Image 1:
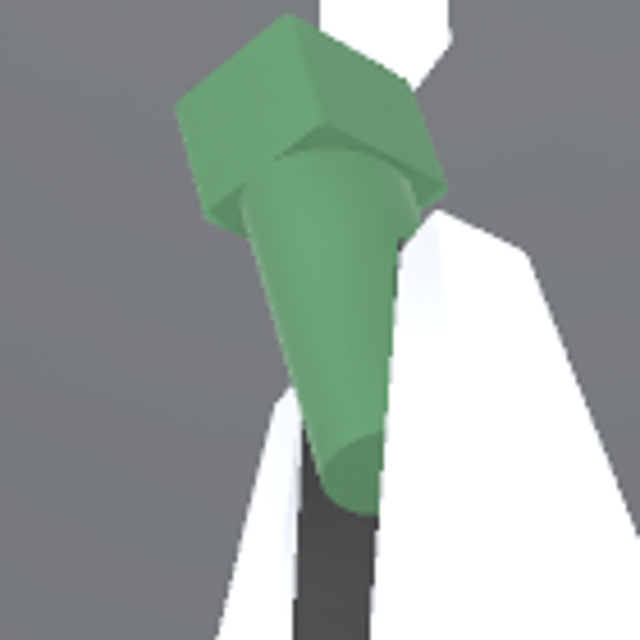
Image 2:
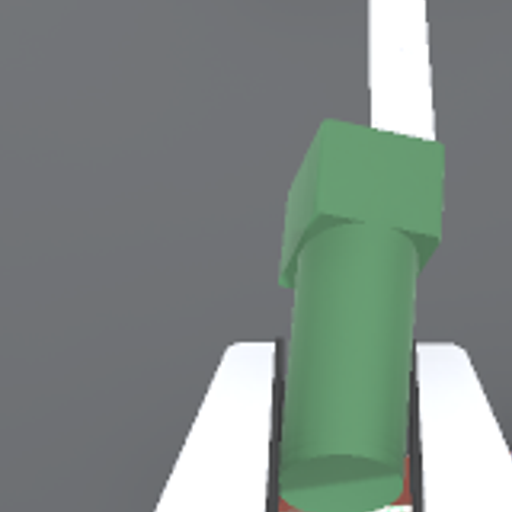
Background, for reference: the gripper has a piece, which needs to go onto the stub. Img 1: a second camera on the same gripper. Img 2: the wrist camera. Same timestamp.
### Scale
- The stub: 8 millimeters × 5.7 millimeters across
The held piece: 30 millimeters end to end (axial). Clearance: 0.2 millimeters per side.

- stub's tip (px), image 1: (383, 50)
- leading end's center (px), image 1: (292, 91)
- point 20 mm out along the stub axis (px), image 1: (381, 236)
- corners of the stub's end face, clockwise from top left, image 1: (359, 11), (436, 49), (406, 87), (331, 50)
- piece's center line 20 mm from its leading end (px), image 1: (368, 330)
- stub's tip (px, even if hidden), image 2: (404, 187)
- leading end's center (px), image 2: (364, 169)
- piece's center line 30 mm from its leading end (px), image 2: (339, 482)
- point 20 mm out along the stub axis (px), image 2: (410, 329)
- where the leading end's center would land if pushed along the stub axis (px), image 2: (364, 143)
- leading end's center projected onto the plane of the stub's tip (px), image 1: (295, 57)

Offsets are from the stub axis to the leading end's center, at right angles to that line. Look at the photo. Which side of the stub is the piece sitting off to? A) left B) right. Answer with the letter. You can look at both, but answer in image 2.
A

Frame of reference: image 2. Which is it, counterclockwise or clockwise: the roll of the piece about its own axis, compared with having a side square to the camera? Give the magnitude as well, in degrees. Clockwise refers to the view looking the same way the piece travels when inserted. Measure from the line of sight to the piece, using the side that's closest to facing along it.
clockwise, 14°

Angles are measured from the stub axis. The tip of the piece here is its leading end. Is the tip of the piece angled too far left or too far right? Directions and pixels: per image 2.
Too far right

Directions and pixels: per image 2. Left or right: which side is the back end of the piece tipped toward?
Left

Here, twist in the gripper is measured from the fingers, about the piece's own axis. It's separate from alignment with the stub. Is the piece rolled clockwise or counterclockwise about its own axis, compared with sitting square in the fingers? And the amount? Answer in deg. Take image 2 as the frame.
clockwise, 16°

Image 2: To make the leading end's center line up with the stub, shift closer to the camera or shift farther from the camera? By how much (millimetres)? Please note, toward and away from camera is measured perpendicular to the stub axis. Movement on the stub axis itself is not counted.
farther, 5.1 mm

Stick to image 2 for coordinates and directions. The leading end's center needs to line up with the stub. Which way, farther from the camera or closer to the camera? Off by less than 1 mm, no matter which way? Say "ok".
farther

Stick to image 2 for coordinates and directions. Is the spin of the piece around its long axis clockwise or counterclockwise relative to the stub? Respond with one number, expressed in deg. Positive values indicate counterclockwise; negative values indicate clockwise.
-16

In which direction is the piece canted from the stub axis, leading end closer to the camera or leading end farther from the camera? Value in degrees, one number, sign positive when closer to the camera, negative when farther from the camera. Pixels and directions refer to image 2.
21

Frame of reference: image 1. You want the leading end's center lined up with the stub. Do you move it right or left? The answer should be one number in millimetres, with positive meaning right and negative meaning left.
6.1
